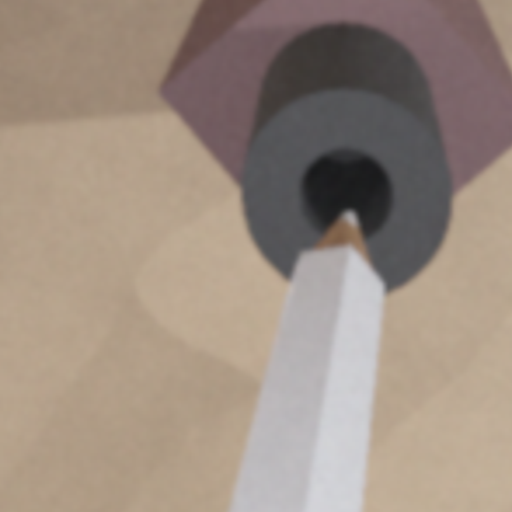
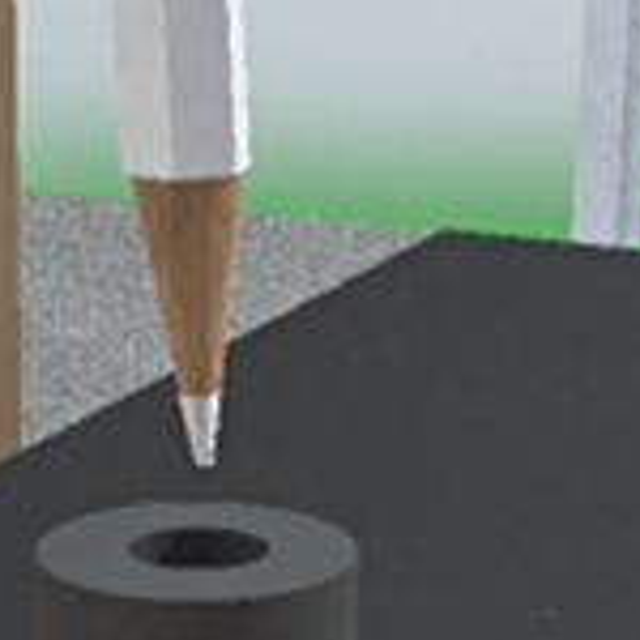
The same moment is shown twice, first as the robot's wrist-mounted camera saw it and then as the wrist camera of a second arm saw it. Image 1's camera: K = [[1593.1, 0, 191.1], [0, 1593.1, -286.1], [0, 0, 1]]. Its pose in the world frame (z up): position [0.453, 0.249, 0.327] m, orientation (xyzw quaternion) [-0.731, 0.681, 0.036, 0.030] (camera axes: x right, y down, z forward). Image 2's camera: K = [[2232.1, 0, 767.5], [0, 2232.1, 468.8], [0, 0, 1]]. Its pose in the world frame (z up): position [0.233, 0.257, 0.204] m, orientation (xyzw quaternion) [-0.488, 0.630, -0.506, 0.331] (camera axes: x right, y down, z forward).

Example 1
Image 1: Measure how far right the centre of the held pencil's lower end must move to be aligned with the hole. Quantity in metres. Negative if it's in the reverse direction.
-0.0002
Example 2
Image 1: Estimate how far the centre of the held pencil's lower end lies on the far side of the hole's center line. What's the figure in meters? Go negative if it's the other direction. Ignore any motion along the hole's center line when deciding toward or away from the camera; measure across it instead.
0.0002
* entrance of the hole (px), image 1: (346, 195)
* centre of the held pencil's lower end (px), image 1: (348, 216)
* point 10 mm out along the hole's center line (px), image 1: (346, 224)
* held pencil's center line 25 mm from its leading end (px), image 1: (332, 303)
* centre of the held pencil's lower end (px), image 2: (203, 464)
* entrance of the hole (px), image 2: (199, 548)
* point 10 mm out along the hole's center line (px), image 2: (200, 420)
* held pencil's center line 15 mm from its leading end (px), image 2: (192, 267)
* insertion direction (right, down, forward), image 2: [-0.08, 0.96, 0.27]
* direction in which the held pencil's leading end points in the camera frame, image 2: [-0.02, 0.96, 0.30]
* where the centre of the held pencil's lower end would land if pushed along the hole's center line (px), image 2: (203, 548)
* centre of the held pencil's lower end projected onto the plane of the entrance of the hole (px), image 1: (348, 197)
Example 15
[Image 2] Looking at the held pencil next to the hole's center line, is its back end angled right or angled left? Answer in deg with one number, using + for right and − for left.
-4
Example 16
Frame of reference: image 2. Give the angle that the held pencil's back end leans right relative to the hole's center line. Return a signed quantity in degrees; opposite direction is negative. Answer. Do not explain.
-4
